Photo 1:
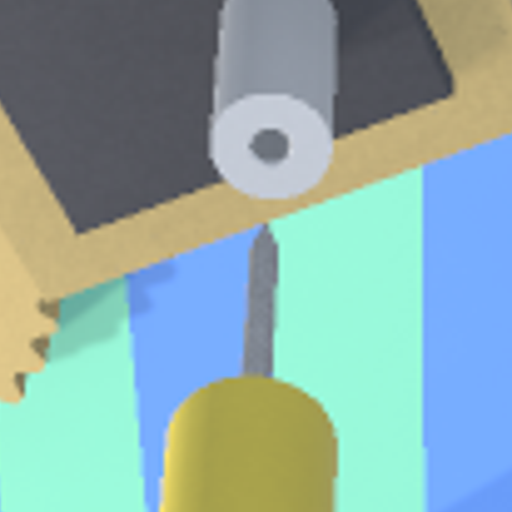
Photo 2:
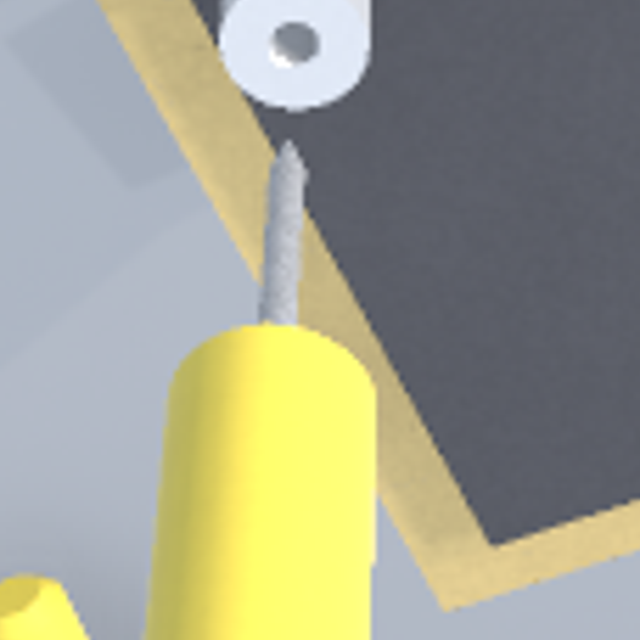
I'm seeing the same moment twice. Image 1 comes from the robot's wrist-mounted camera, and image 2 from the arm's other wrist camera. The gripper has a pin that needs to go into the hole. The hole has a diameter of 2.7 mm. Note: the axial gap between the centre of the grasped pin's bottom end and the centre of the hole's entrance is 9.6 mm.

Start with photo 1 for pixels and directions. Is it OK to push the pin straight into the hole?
Yes. It's lined up and straight, so push it straight in.
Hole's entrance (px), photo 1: [271, 147]
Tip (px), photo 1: [265, 224]
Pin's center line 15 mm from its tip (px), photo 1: [257, 356]
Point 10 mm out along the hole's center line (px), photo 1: [266, 227]
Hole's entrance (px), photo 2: [294, 45]
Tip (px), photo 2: [288, 141]
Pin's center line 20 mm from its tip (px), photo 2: [275, 359]
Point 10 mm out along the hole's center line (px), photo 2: [288, 144]
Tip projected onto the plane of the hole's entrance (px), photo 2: [294, 45]
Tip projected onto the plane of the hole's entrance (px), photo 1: [270, 146]
